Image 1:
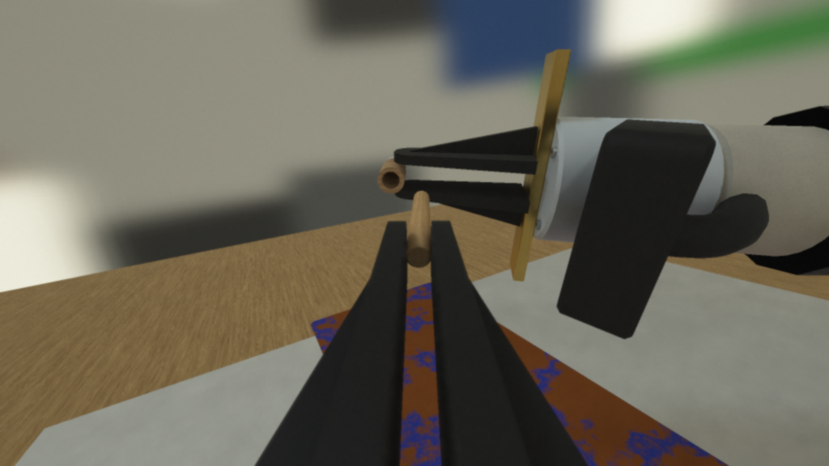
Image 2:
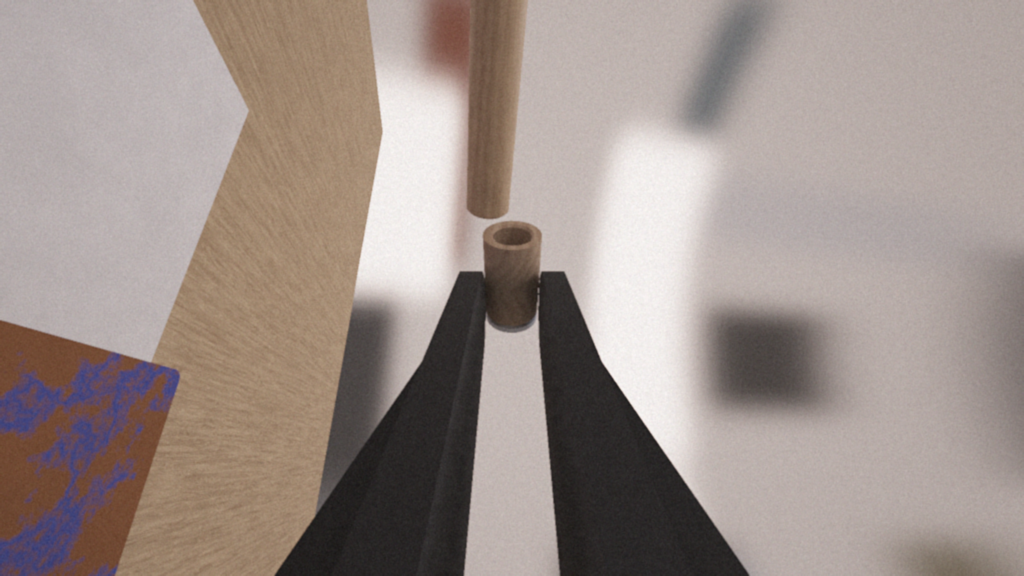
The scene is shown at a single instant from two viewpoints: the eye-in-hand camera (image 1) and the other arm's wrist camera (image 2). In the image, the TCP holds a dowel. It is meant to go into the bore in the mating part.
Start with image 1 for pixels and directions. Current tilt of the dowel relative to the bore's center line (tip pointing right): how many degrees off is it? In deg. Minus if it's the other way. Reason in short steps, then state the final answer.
Tip at [421, 198]
50 mm back along its center line: [419, 240]
If it were straight, that would be at [422, 252]
The difference has a component of 4.8 px left
At about 3.27 px/mm, that's 4.8 / 3.27 = 1.5 mm
Its back end leans asin(1.5 / 50) = 2° that way, so its tip points right
Answer: 2
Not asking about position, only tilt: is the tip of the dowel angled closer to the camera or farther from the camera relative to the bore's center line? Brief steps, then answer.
If it were straight, the dowel would be seen about 19° from end-on
It's seen about 15° from end-on
Its back end leans 19 - 15 = 4° closer to the camera, so its tip points farther from the camera
Answer: Farther
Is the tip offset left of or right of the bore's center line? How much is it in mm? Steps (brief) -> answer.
Tip at [421, 198], bore at [390, 180]
Gap along the axis ≈ 12.7 mm
Pushed straight in, it lands at [421, 189]
Its miss has a component of 31.6 px right
Scale that way ≈ 2.03 px/mm
Offset = 31.6 / 2.03 = 15.6 mm
Answer: 15.6 mm right
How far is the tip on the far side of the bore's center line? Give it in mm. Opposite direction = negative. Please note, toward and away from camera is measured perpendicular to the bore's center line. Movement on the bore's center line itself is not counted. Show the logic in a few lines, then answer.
Image 1: tip at [421, 198], bore at [390, 180]
Image 2: tip at [487, 211], bore at [512, 234]
Let g be the gap along the axis, d the offset away from image 1's camera, and s the offset to the right in image 1
s ≈ 15.5 mm
In image 1 it looks 3.1 mm out along the axis: 0.29 g + 0.94 d - 0.17 s = 3.1
In image 2 it looks 3.8 mm out along the axis: 0.87 g + 0.07 d - 0.48 s = 3.8
Solving: g = 12.7 mm, d = 2.2 mm
Answer: 2.2
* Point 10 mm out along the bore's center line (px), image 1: [388, 186]
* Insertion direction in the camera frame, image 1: [0.02, -0.44, 0.90]
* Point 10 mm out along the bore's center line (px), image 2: [512, 191]
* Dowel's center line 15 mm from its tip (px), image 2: [492, 115]
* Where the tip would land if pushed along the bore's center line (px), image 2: [489, 273]
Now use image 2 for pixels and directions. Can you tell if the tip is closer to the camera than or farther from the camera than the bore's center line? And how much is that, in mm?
15.0 mm closer
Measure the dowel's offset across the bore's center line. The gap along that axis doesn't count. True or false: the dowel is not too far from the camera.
True
